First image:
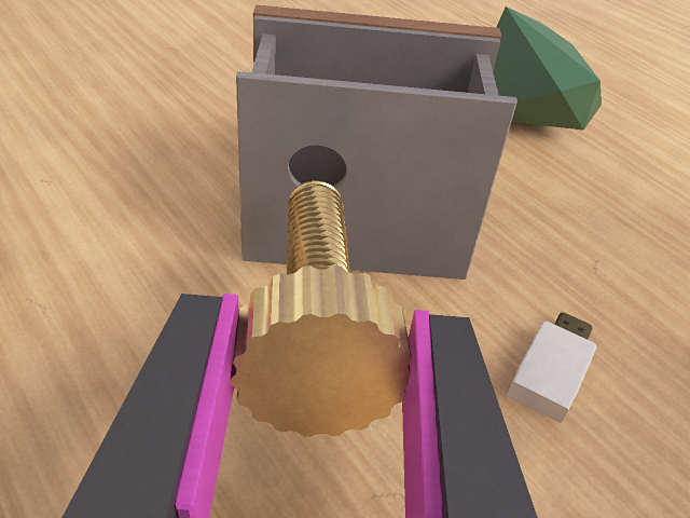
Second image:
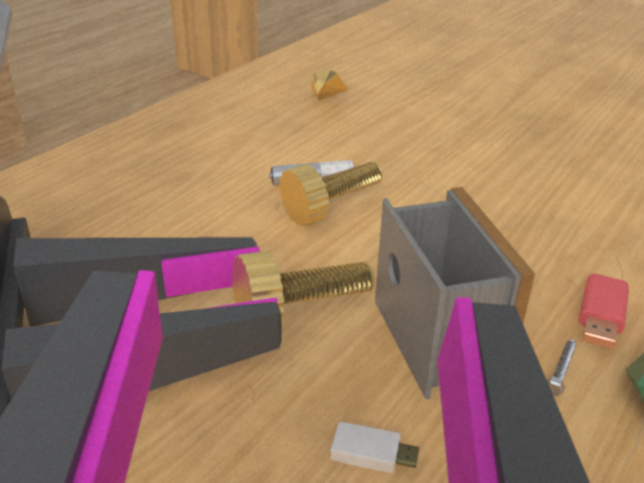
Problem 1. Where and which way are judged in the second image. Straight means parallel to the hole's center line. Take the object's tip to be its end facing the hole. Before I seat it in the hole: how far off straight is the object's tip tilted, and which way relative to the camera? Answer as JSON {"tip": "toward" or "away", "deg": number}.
{"tip": "away", "deg": 7}

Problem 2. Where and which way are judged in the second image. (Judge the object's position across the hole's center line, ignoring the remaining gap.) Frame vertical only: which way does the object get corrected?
Toward the top
